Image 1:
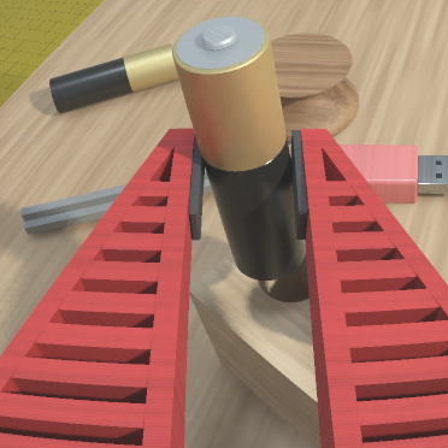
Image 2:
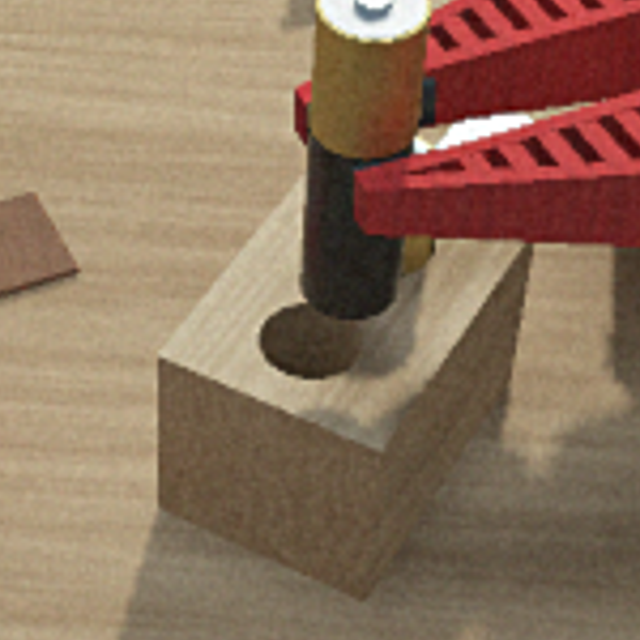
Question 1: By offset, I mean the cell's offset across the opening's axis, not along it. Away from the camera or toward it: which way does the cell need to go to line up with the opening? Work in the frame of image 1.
away
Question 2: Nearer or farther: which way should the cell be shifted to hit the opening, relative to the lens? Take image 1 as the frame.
Farther
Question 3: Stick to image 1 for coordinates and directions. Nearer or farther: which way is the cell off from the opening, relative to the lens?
Nearer
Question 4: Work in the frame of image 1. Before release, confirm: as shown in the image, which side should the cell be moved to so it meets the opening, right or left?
Right
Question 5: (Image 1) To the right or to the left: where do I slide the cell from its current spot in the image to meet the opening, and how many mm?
To the right, 3.7 mm
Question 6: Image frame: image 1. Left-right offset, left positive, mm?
3.7 mm
